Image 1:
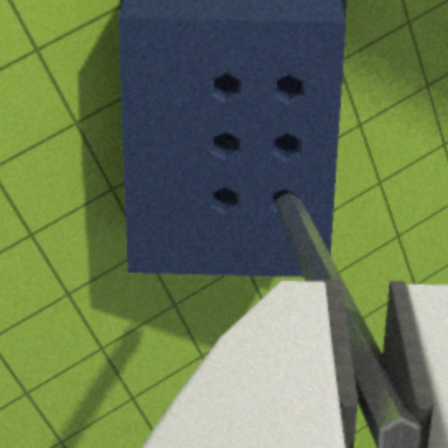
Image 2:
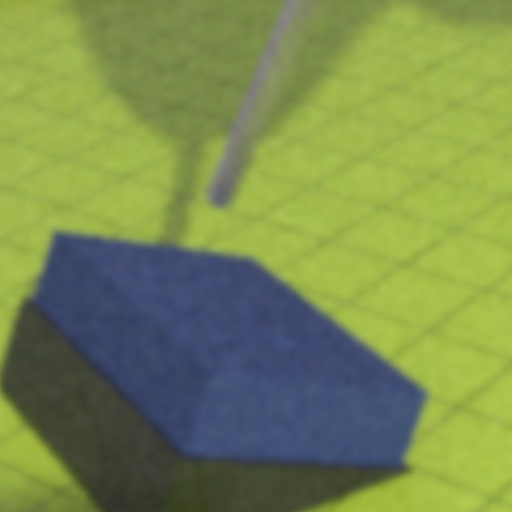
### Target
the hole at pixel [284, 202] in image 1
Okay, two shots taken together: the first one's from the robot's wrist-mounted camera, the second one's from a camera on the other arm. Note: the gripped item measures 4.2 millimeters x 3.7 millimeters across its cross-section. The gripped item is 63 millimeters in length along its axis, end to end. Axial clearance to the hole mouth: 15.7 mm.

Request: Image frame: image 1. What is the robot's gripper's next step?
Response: Tilt the gripped item's rear end 7° to the left and 17° away from the viewer, pivoting on its tip. Move the gripped item 0.6 mm to the left and 10.6 mm away from the viewer. Then guide it straight in.
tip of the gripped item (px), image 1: (288, 205)
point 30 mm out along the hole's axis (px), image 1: (292, 327)
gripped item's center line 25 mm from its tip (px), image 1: (318, 269)
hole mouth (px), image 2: (150, 276)
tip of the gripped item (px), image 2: (218, 201)
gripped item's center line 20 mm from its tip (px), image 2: (269, 82)
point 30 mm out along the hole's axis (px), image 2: (210, 81)
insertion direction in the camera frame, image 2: [-0.30, 0.92, 0.24]
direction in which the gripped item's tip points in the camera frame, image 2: [-0.36, 0.77, 0.52]
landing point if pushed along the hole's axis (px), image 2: (185, 305)
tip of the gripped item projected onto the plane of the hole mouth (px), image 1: (284, 149)
